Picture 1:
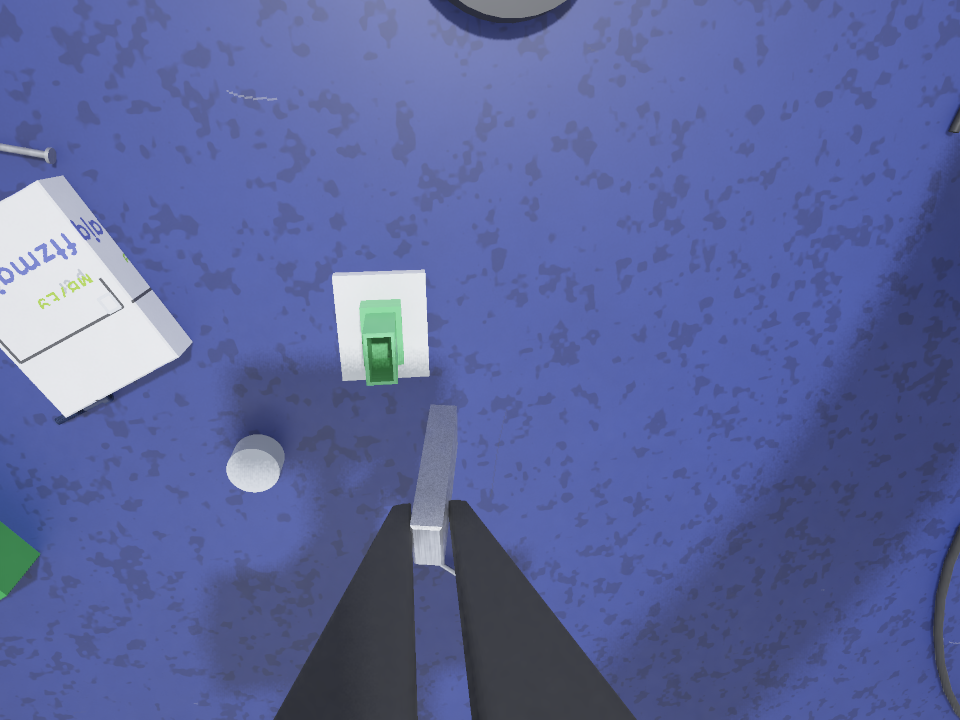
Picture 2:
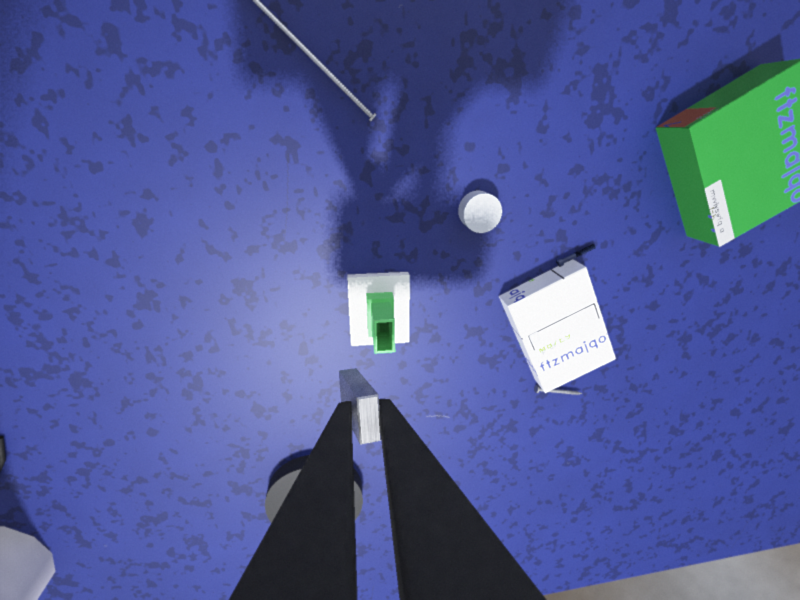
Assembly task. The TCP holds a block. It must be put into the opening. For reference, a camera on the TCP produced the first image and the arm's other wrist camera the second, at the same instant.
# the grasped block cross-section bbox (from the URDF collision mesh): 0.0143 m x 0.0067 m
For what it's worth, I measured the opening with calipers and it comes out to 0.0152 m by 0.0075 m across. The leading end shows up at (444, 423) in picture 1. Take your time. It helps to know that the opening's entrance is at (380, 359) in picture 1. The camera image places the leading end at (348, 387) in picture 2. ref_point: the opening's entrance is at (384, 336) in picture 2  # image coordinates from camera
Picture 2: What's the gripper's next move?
Tilt the block's rear end 11.2 degrees left and 17.4 degrees farther from the camera, pivoting on its leading end. Shift the block 17.3 mm right and 2.4 mm farther from the camera. Then guide it straight in.
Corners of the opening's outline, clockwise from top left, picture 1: (366, 338), (390, 336), (393, 381), (370, 382)
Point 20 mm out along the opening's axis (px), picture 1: (378, 386)
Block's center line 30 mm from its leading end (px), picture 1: (430, 523)
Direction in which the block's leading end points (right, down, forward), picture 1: [0.06, -0.65, 0.76]
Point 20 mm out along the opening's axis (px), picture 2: (388, 358)
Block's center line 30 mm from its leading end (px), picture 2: (365, 413)
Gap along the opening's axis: 41.8 mm
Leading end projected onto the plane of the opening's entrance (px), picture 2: (347, 336)
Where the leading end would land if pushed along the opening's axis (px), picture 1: (435, 361)
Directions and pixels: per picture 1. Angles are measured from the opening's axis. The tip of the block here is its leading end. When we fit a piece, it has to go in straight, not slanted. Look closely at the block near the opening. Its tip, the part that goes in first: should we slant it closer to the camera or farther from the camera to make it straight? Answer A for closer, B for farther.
B
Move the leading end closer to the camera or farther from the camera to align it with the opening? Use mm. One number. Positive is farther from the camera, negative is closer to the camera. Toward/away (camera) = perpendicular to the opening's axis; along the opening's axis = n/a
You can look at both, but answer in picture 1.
-1.1
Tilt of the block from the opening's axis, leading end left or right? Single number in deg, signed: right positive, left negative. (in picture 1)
9.8
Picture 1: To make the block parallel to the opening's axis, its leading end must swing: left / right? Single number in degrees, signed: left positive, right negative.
9.8
